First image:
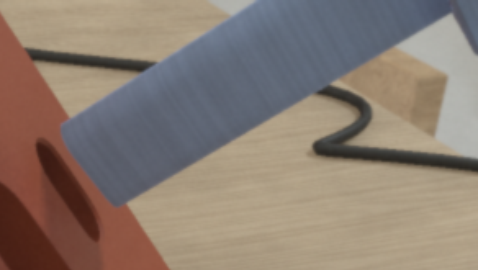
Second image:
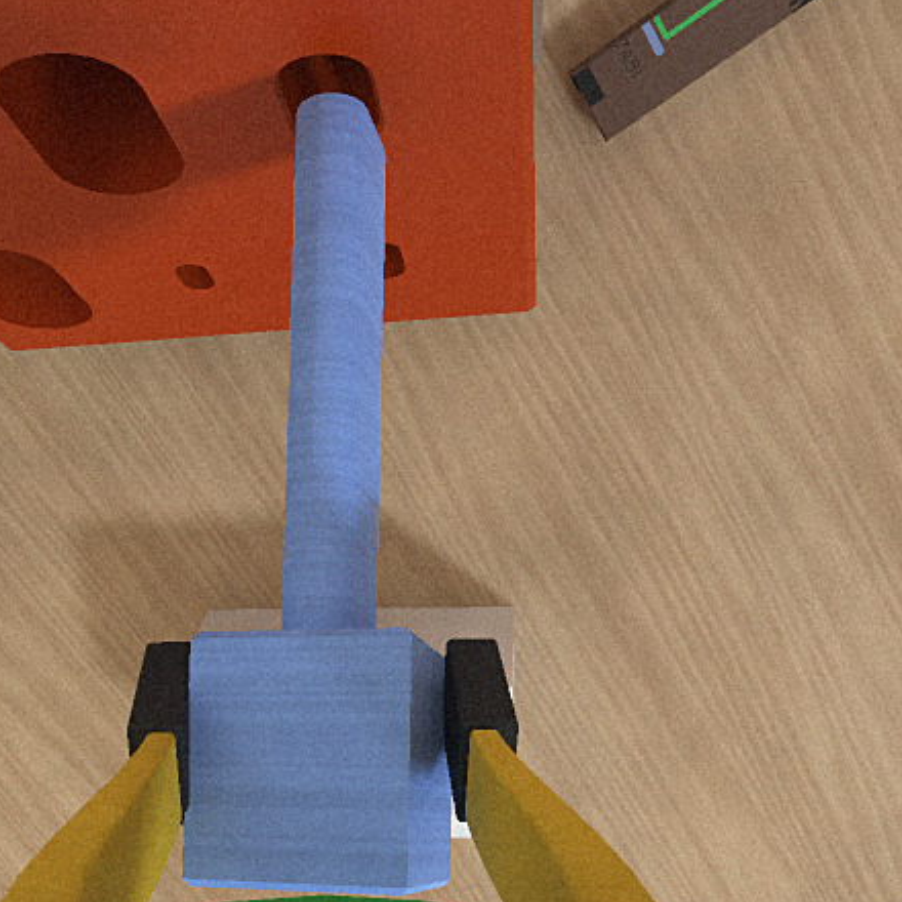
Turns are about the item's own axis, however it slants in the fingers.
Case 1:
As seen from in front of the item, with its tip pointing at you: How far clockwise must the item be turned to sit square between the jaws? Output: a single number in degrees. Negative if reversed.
-16.1

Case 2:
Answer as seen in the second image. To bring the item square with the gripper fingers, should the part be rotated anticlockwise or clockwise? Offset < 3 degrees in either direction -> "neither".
clockwise

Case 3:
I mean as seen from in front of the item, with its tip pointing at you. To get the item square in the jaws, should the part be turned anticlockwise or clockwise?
anticlockwise
